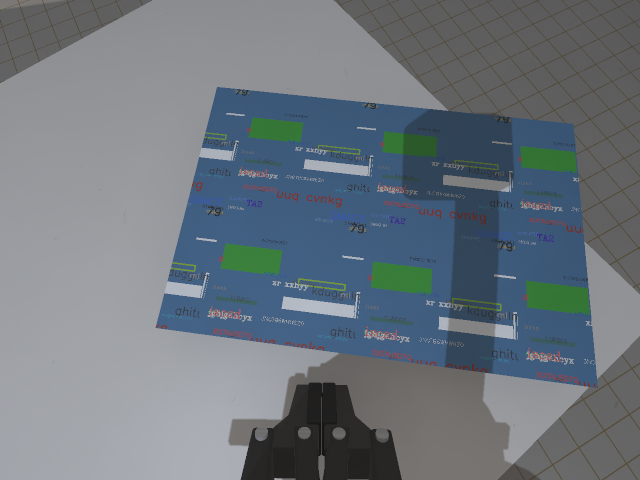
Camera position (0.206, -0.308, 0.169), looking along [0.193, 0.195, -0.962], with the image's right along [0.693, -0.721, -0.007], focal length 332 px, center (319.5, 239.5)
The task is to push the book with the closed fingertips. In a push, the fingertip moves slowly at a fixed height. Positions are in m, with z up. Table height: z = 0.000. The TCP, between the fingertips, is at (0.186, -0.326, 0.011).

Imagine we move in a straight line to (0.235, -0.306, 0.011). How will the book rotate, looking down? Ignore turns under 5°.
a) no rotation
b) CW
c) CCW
a
